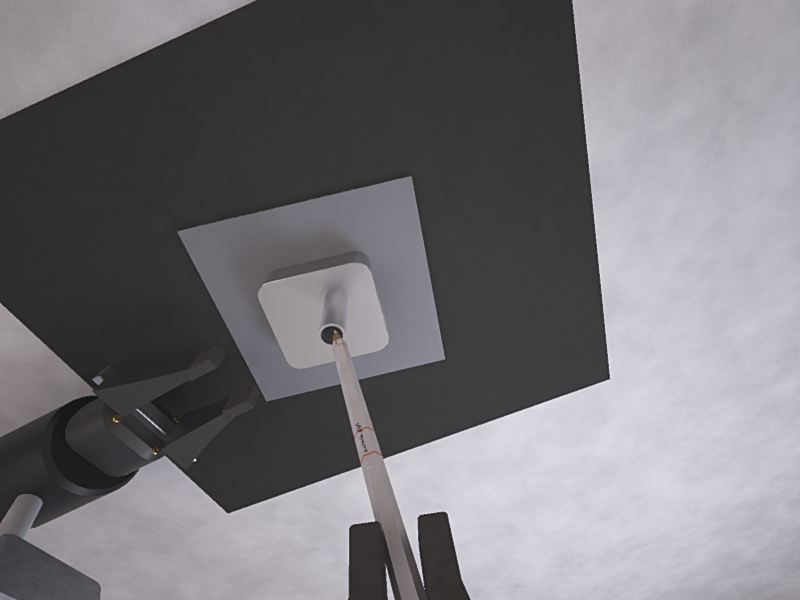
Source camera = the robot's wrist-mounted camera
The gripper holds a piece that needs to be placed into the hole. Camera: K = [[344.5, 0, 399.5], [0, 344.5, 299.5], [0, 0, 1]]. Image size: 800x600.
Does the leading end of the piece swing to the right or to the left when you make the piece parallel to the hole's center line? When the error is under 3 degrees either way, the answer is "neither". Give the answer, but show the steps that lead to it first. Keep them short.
Leading end at (335,331)
50 mm back along its center line: (352,391)
If it were straight, that would be at (327,394)
The difference has a component of 24.1 px to the right
At about 2.39 px/mm, that's 24.1 / 2.39 = 10.1 mm
Its rear end leans asin(10.1 / 50) = 12° that way, so its leading end points to the left
Final answer: Right
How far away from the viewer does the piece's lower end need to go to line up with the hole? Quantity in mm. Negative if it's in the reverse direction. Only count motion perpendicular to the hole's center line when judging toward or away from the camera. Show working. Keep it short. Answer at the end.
Leading end at (335,331), hole at (331,335)
Gap along the axis ≈ 1.2 mm
Pushed straight in, it lands at (335,330)
Its miss has a component of 5.8 px toward the viewer
Scale that way ≈ 1.54 px/mm
Offset = 5.8 / 1.54 = 3.8 mm
Final answer: 3.8
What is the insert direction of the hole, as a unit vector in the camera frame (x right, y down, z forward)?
[-0.11, -0.45, 0.89]
